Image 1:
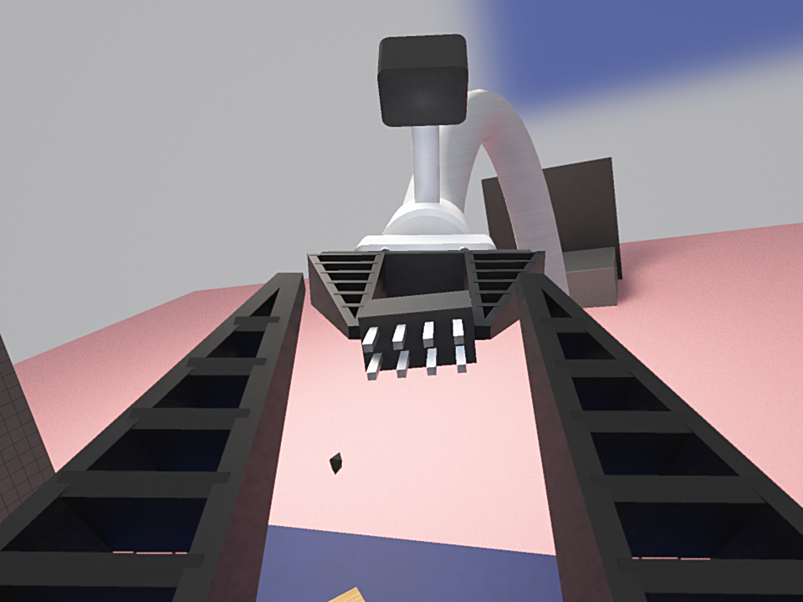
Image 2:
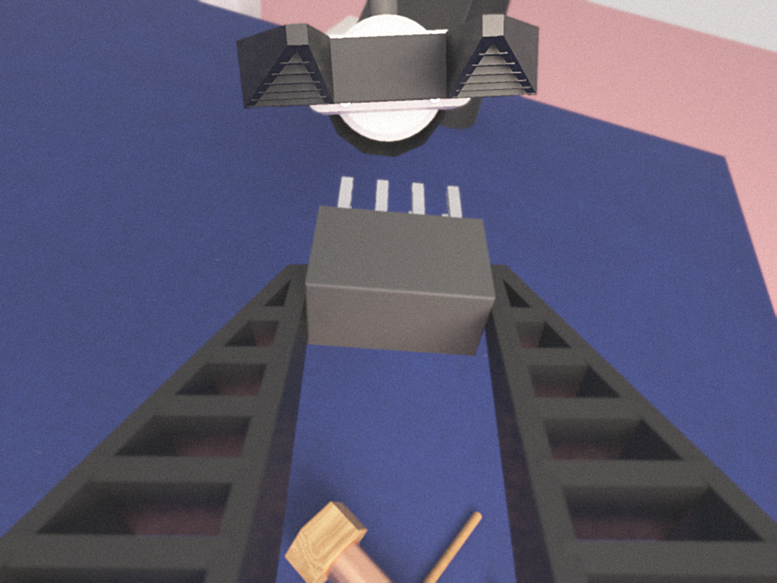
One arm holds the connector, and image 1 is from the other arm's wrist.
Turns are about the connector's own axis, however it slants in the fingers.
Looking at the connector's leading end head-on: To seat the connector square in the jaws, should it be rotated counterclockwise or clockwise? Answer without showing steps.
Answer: clockwise
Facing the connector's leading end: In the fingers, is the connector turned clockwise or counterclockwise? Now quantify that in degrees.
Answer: counterclockwise, 6 degrees
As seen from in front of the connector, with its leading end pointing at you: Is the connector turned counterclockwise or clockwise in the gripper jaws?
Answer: counterclockwise
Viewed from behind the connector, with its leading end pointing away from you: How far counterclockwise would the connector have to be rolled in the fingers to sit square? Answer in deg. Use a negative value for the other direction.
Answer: 6
